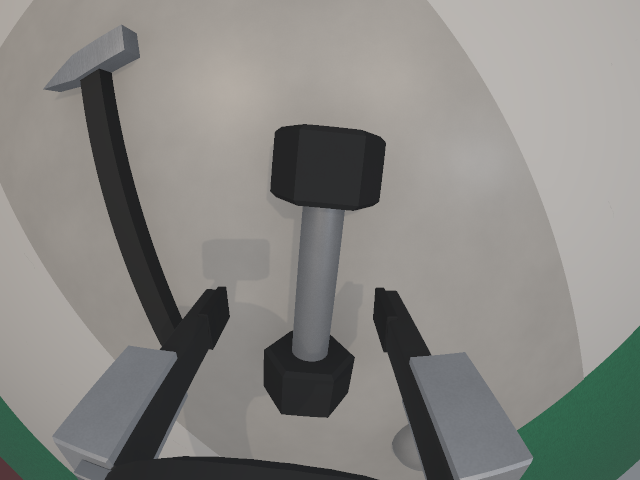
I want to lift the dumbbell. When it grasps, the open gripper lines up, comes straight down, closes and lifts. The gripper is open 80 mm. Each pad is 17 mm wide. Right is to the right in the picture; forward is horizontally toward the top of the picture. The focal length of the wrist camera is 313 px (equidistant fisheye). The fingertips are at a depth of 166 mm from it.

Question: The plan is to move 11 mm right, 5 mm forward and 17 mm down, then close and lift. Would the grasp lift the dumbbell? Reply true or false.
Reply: false
